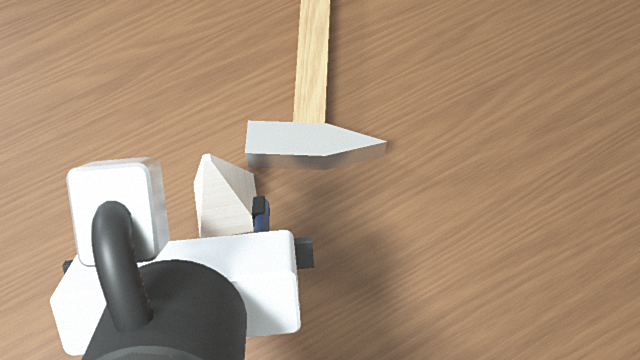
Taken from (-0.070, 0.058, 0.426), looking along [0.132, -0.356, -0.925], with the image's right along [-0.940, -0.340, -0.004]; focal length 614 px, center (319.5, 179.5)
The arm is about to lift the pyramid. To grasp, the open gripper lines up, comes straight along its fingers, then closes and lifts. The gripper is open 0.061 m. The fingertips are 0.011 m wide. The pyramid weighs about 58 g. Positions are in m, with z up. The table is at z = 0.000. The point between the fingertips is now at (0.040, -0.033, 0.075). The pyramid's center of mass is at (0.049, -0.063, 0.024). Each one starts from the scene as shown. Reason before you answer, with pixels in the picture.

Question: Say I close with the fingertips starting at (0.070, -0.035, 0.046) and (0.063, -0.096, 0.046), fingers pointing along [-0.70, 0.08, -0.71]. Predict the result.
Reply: Open fingertips: (171, 209) and (217, 134)
Their height above the table: 0.046 m
Way in: clear.
The fingers overlap it by 0.001 m from their tips.
They meet a corner or a slope.
That's too steep for friction to hold.
Answer: It slips out as the fingers close.

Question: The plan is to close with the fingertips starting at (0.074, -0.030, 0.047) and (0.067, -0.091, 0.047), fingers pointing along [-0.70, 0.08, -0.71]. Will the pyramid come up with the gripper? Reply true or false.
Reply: Open fingertips: (161, 212) and (209, 137)
Their height above the table: 0.047 m
Way in: clear.
Between the pads: nothing. They close 0.004 m short of it.
Answer: false

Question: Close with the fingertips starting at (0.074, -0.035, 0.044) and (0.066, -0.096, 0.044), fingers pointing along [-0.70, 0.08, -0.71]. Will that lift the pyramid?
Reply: Open fingertips: (166, 207) and (213, 133)
Their height above the table: 0.044 m
Way in: clear.
Between the pads: nothing. They close 0.003 m short of it.
Answer: No.
